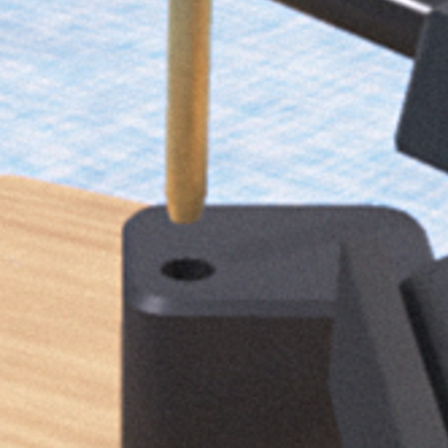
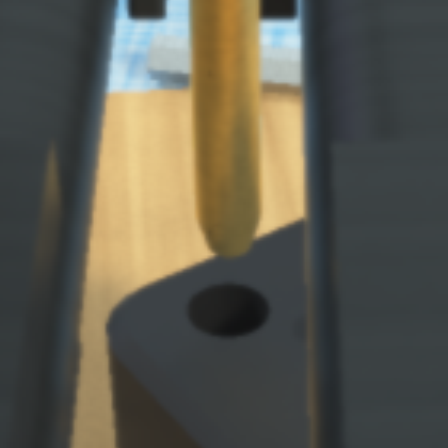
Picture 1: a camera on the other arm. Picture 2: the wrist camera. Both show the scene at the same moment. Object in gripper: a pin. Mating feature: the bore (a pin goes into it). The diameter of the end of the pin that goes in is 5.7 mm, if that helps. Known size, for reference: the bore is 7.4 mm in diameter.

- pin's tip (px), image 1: (185, 217)
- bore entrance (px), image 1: (187, 269)
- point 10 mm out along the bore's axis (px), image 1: (189, 199)
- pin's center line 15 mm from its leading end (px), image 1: (187, 109)
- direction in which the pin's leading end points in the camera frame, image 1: [0.01, 0.90, 0.43]
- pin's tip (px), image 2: (229, 243)
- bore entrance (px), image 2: (228, 309)
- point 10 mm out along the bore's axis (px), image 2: (226, 223)
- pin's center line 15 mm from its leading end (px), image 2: (226, 101)
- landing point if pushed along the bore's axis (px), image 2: (230, 305)
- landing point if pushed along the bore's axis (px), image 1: (184, 268)
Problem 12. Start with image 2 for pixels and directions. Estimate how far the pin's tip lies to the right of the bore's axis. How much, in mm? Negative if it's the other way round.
0.2
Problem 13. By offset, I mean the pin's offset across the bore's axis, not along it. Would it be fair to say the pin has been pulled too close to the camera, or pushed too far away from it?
pushed
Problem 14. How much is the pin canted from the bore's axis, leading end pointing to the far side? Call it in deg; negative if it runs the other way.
0
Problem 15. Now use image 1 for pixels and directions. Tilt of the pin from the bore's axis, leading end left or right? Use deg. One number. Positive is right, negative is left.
0
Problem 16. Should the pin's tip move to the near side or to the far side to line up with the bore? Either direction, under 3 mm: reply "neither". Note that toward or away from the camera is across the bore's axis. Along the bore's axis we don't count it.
neither
